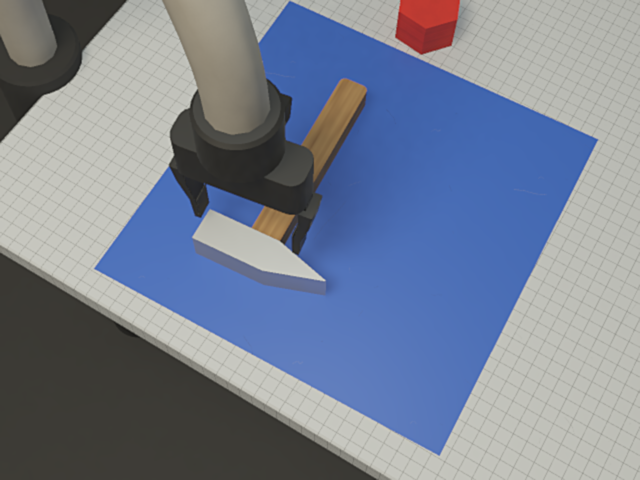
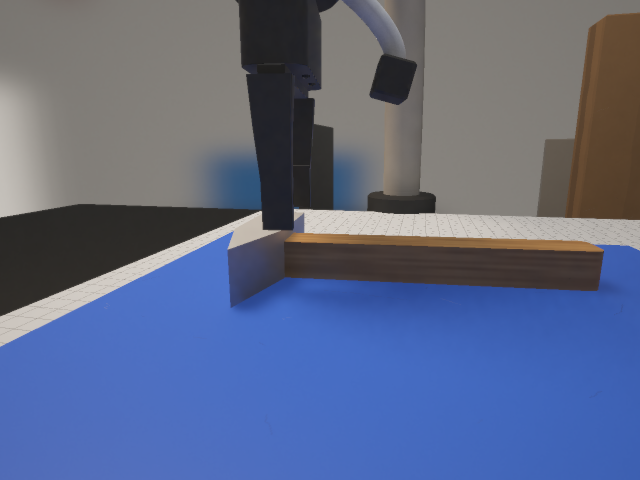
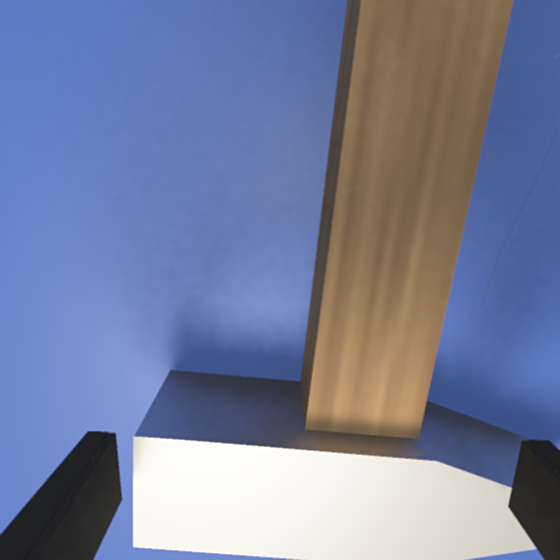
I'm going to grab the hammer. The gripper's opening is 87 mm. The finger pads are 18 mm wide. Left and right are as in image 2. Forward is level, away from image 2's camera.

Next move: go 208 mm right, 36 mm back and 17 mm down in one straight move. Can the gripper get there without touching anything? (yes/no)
yes
